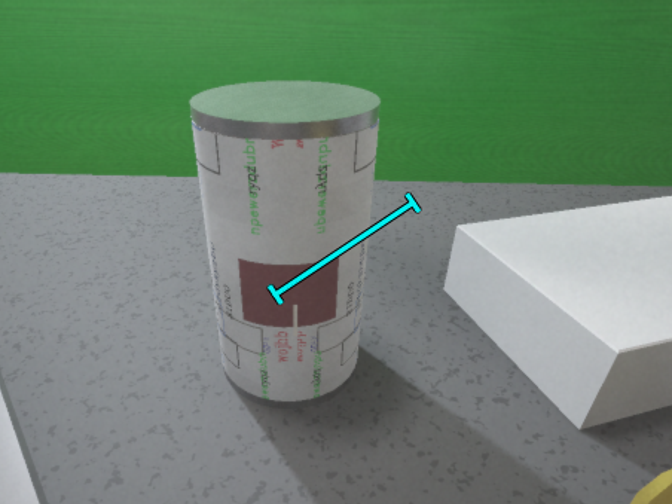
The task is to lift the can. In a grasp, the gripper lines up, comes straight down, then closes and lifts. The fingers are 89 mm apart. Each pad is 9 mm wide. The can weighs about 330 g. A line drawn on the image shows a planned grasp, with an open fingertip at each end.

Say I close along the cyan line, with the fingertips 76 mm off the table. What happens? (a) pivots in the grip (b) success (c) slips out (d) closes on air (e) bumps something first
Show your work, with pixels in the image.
Open fingertips: [275, 294] and [412, 202]
Way in: clear.
The fingers overlap it by 46 mm from their tips.
They meet a corner or a slope.
That's too steep for friction to hold.
Answer: c
